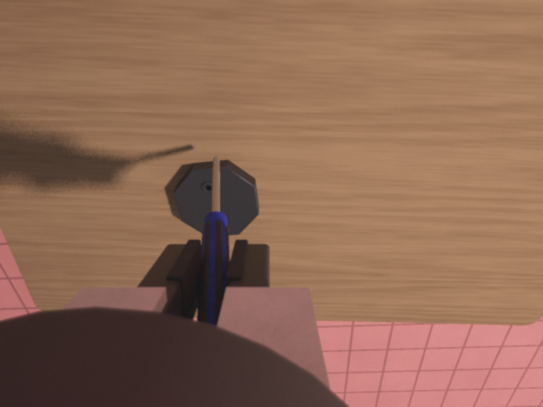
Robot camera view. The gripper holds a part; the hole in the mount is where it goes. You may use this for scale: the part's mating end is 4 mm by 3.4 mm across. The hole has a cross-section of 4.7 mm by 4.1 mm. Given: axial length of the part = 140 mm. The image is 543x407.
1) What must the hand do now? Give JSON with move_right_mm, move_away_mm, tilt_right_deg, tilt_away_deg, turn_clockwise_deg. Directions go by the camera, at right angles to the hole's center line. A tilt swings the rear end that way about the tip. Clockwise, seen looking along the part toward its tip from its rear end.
{"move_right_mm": -0.2, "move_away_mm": 29.9, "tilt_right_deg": -7, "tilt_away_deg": 0, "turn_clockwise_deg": 17}
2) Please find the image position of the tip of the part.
(216, 158)
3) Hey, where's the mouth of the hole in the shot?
(208, 188)
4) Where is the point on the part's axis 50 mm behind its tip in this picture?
(215, 204)
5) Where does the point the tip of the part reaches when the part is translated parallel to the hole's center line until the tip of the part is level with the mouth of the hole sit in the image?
(218, 150)
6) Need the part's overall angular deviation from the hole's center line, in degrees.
7 deg
